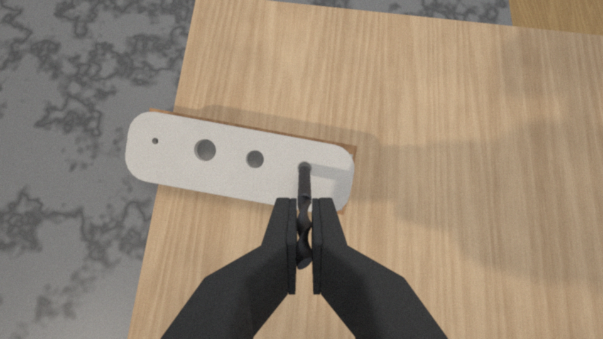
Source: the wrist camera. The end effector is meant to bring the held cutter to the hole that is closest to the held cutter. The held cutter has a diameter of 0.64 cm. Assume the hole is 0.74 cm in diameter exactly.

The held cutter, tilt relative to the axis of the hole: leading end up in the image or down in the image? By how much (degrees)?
up, 21.4°
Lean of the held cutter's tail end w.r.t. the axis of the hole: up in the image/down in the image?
down
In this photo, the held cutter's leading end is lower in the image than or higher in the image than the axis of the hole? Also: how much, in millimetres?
lower, 1.0 mm
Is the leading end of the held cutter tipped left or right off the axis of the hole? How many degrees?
left, 0.5°
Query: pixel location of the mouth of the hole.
(304,168)
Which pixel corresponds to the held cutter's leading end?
(304,170)
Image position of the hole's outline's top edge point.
(304,161)
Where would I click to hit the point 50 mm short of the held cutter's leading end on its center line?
(304,227)
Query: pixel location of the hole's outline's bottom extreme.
(304,174)
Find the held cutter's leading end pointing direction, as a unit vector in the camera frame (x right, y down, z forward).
[0.00, -0.43, 0.90]
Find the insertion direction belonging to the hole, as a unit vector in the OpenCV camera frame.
[0.01, -0.07, 1.00]
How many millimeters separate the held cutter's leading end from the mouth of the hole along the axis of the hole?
Hard to tell when looking along the axis: about 0 to 15 mm. A side view would settle it.
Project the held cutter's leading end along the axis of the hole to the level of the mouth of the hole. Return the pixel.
(304,170)
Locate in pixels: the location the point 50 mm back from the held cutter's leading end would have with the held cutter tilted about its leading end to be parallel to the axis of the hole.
(303,180)
